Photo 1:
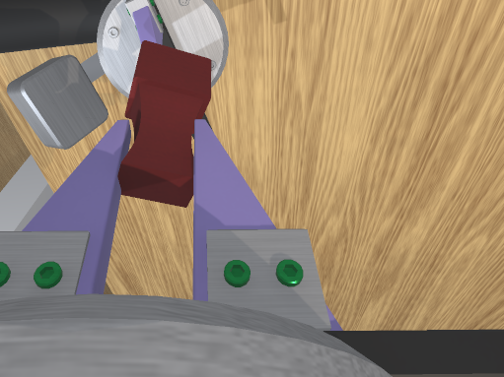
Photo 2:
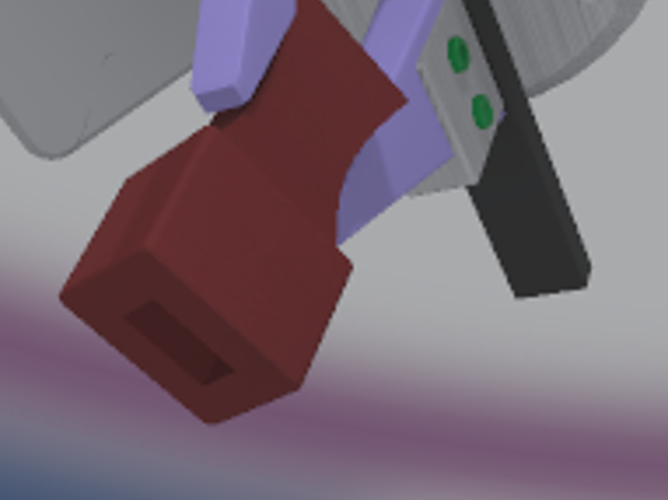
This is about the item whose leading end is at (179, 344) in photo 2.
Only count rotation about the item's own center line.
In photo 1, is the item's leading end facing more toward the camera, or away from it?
away
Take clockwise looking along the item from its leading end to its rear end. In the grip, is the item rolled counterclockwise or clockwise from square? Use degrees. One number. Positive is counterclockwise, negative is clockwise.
18
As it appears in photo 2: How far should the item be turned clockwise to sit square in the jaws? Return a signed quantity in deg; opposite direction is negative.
18
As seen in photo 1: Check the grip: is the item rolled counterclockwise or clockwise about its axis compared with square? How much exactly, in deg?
clockwise, 18°
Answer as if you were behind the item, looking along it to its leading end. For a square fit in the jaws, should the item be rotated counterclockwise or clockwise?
counterclockwise
